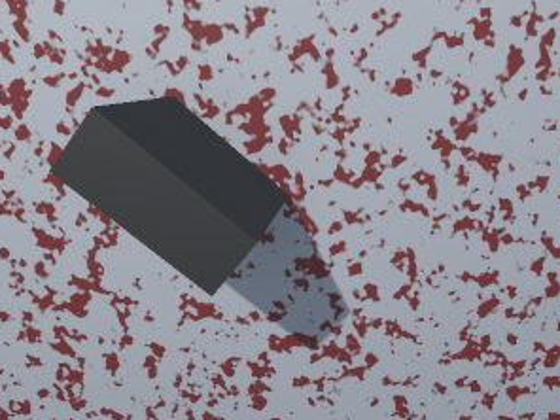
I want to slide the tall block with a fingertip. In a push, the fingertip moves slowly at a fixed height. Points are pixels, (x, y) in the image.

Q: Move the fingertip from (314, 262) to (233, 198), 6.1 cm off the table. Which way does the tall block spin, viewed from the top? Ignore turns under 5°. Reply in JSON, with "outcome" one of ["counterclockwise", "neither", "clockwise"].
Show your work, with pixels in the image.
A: In the image, it goes mostly left.
The center of mass is at (190, 185). Projected to the push's height, it's at (179, 192).
The push's line passes above the center of mass.
Pushing left, above the center of mass, turns it counterclockwise.
Answer: {"outcome": "counterclockwise"}
